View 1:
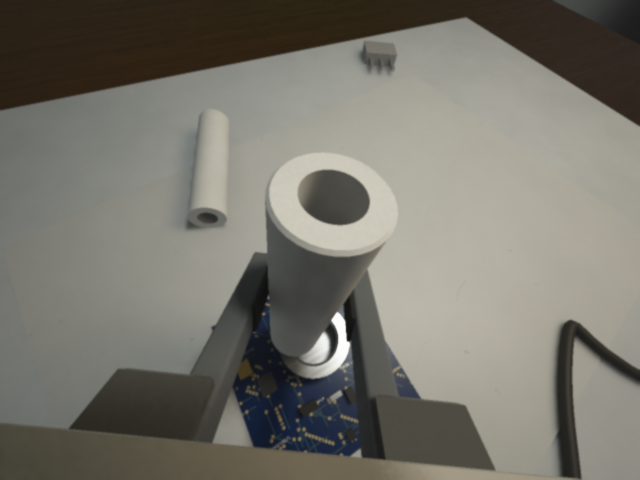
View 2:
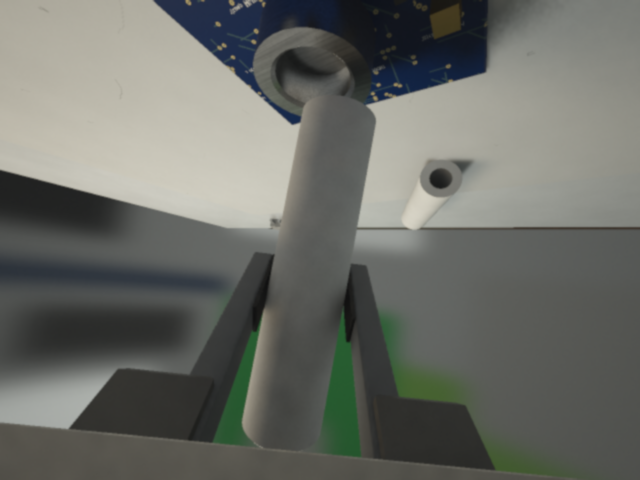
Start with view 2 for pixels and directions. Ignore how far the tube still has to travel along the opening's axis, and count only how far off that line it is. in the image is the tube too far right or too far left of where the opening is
too far right
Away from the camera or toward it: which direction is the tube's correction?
Toward the camera.
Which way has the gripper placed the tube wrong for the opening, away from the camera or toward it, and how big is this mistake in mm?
Away from the camera, 0.9 mm.
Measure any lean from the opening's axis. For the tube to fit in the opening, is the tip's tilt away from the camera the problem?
No
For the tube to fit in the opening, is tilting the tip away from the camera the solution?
Yes
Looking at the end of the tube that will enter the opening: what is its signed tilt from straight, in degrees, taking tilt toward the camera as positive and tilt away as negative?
4.1°
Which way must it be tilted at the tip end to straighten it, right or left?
left
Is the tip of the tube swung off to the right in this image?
Yes.
